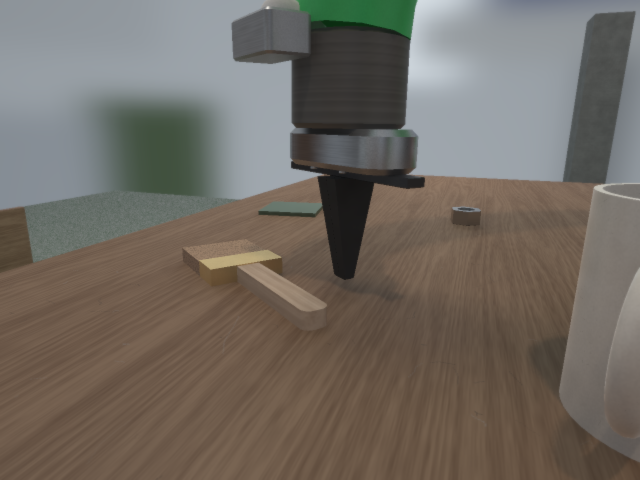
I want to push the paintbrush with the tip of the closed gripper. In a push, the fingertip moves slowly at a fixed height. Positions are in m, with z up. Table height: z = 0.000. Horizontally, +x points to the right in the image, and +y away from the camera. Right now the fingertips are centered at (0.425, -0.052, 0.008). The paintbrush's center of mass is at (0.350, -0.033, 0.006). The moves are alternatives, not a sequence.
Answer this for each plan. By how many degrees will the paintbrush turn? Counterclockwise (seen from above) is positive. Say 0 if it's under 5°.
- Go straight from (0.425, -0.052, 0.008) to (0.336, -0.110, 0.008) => -39
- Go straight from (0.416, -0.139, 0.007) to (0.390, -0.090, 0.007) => 0
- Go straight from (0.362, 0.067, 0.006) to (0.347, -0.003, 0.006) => 9
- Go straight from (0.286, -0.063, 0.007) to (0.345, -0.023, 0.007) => -11
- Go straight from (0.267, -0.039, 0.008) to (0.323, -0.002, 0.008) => -14
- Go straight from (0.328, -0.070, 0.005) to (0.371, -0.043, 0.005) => 19
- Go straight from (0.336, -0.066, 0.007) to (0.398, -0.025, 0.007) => 41
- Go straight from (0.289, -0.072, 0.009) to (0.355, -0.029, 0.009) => 0
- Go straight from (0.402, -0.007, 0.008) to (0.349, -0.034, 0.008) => 0
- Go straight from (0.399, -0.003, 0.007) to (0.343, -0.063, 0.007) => -34
